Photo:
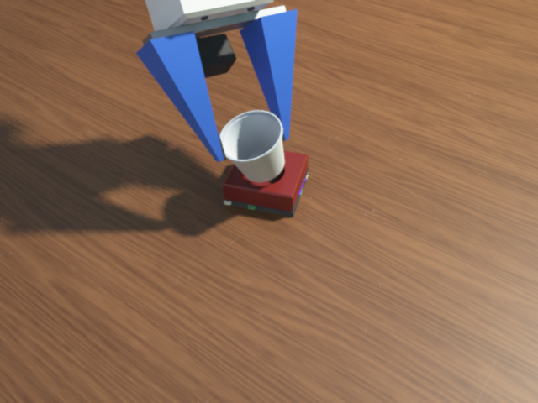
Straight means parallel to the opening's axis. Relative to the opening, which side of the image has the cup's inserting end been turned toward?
Right

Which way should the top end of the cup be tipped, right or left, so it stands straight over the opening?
It should be tipped right.

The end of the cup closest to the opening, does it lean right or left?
It leans right.

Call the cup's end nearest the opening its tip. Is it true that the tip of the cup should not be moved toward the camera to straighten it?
No

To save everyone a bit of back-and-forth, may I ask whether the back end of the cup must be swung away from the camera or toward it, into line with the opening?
Away

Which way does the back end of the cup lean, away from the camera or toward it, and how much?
Toward the camera, 9 degrees.

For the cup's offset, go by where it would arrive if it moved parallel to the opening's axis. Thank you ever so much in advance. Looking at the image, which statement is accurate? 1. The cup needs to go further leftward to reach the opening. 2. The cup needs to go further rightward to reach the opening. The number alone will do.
1

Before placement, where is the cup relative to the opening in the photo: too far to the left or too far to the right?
It's too far to the right.

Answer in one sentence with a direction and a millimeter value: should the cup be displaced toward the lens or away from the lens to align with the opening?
It should be displaced 2.0 mm away from the lens.

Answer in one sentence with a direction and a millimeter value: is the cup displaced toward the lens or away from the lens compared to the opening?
It is displaced 2.0 mm toward the lens.
